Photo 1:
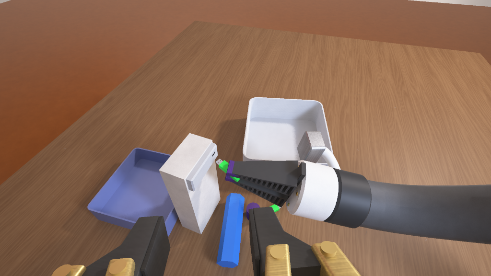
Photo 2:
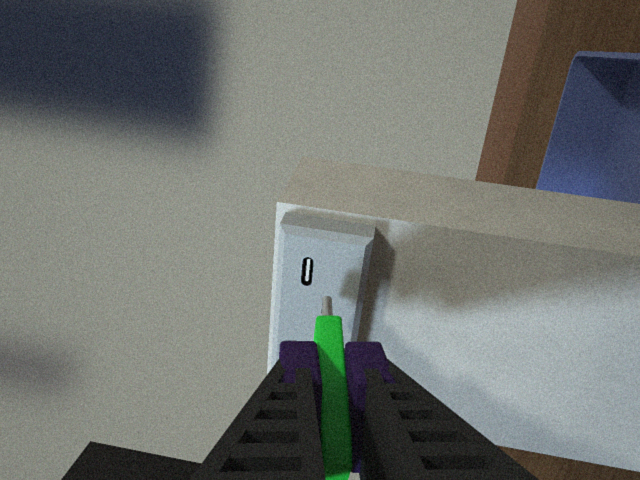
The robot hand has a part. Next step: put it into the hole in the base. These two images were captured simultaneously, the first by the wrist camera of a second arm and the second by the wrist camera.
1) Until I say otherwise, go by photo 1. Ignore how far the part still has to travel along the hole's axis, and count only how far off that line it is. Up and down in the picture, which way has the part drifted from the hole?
Down
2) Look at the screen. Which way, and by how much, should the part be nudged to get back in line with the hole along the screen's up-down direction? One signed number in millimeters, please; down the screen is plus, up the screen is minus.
-7 mm
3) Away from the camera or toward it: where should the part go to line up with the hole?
Toward it
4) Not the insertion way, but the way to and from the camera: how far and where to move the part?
3 mm closer to the camera
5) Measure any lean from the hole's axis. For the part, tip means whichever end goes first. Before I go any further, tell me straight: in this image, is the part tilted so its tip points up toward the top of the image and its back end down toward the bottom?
Yes
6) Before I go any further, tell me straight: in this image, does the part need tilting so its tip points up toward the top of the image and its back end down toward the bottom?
No
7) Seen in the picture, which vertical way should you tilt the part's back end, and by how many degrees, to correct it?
Up, 20°
